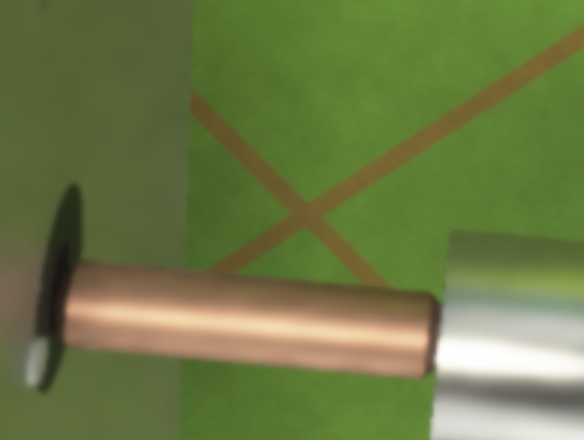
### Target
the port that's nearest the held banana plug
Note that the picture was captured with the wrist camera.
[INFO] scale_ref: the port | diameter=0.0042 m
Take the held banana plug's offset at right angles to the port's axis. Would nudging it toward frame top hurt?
No

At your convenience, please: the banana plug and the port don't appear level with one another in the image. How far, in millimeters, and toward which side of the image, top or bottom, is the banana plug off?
Toward the bottom, 0.7 mm

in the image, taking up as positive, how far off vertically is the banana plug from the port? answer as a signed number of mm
-0.7 mm
